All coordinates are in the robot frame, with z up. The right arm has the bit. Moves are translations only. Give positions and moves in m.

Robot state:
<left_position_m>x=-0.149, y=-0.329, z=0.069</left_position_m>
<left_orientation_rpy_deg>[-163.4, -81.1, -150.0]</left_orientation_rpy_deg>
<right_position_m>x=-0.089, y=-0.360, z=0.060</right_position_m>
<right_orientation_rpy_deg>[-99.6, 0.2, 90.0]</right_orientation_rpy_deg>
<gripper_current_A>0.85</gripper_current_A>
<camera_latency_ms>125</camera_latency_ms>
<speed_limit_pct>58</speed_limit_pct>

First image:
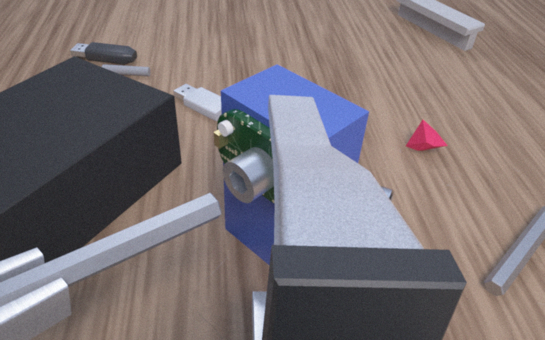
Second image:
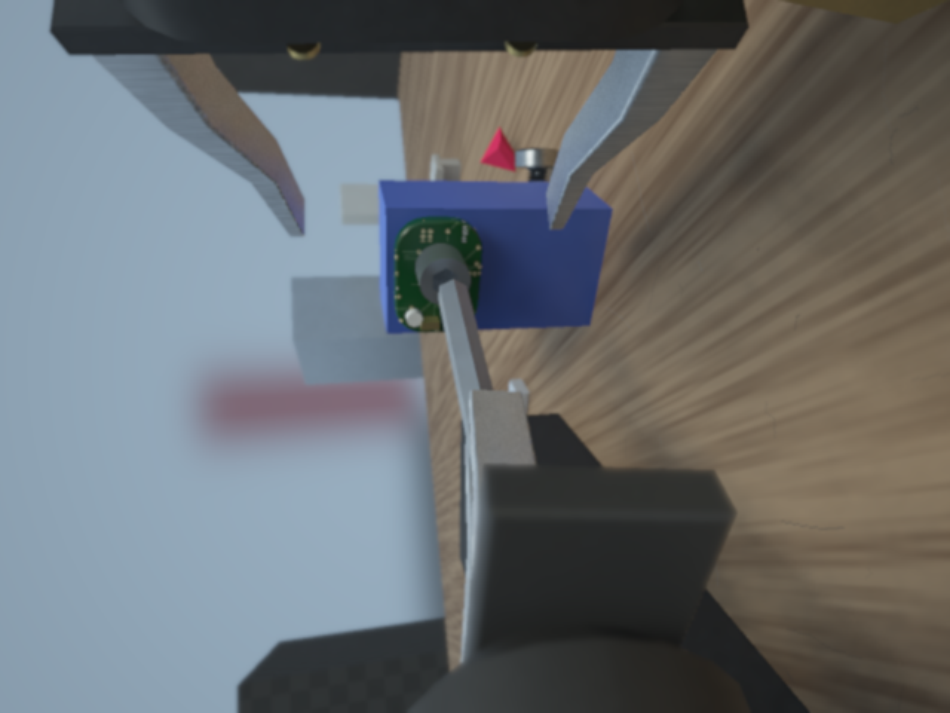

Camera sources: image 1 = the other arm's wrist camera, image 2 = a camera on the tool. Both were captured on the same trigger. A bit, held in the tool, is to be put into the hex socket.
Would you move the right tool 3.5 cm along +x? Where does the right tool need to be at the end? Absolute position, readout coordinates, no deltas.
x=-0.054, y=-0.360, z=0.060
